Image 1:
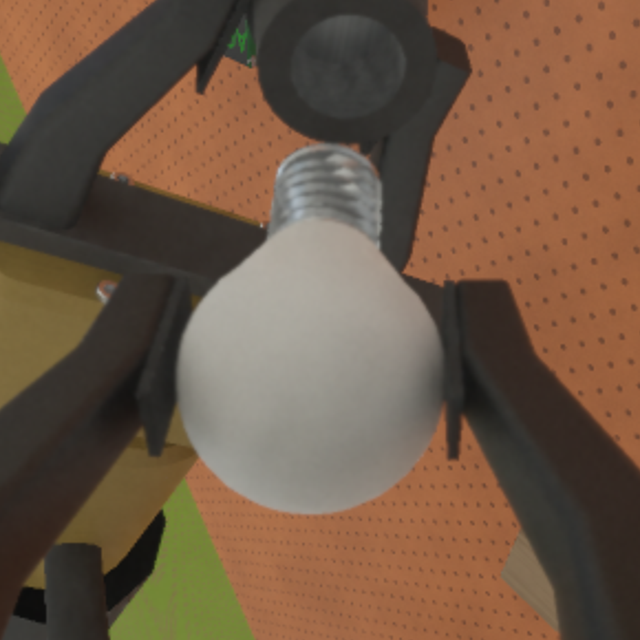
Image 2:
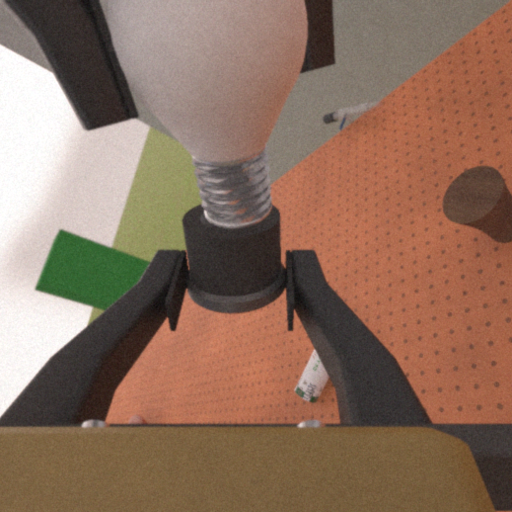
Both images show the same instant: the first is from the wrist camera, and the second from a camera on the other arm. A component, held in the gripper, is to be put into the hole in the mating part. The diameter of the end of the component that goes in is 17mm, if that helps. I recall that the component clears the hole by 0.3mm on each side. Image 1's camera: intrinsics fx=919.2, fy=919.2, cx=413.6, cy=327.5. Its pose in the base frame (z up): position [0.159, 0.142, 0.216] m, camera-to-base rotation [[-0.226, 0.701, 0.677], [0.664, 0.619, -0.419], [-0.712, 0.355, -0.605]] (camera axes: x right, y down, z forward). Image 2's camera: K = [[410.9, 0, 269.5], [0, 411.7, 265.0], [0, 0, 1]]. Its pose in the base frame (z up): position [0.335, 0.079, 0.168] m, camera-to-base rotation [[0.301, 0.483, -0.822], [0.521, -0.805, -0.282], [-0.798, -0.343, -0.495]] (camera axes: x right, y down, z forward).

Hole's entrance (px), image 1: [348, 68]
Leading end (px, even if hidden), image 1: [328, 181]
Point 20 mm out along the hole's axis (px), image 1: [361, 143]
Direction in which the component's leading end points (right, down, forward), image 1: [0.00, -0.79, 0.61]
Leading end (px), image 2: [238, 210]
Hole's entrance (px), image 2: [231, 216]
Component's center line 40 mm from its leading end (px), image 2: [208, 22]
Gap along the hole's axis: 8.2 mm
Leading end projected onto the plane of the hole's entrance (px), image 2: [240, 240]
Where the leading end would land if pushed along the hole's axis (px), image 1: [324, 151]
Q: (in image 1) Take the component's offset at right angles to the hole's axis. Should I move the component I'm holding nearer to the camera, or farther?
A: I should move it nearer.
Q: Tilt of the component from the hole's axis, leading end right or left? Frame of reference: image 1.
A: Right
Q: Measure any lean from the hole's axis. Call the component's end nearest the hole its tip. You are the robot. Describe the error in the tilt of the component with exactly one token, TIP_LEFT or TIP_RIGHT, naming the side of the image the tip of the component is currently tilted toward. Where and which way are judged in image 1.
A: TIP_RIGHT
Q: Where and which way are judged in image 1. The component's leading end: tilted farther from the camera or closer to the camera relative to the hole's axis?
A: Closer
